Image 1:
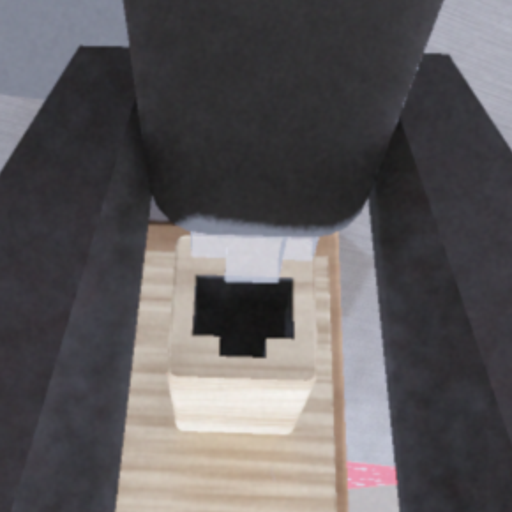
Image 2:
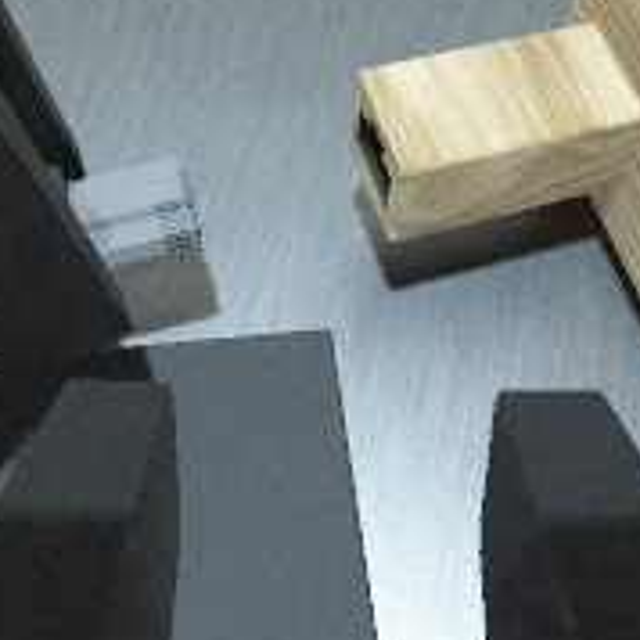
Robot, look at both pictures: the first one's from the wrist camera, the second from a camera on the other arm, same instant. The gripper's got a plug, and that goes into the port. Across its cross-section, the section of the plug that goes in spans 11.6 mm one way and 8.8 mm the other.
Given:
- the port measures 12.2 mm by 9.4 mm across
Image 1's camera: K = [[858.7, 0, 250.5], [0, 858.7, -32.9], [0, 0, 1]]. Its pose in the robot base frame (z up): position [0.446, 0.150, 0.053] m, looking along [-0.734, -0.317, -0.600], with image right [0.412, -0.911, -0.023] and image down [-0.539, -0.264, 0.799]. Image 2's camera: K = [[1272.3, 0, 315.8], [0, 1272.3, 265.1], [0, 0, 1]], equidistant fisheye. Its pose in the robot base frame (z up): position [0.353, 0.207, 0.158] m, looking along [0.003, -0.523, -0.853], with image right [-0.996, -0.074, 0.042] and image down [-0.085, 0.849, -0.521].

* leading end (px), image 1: (252, 225)
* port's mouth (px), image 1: (243, 306)
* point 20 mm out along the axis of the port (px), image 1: (250, 250)
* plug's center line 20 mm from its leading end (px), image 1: (262, 136)
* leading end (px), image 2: (189, 206)
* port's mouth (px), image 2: (373, 158)
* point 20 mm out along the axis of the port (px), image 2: (226, 193)
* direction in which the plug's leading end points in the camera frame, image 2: [0.95, -0.24, 0.19]
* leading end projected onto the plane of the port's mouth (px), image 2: (372, 162)
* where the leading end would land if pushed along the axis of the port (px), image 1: (244, 299)
